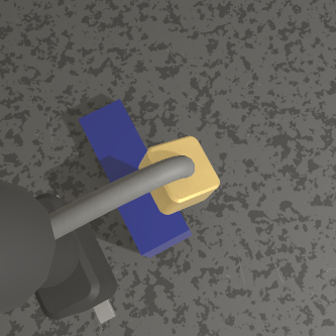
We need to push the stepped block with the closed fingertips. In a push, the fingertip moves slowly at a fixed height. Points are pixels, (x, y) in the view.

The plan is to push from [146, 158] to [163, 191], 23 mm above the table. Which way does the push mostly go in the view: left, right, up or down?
down

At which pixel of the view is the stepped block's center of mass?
[142, 193]

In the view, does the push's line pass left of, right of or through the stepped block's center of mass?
Right of it

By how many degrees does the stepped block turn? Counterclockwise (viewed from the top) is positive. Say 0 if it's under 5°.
-11
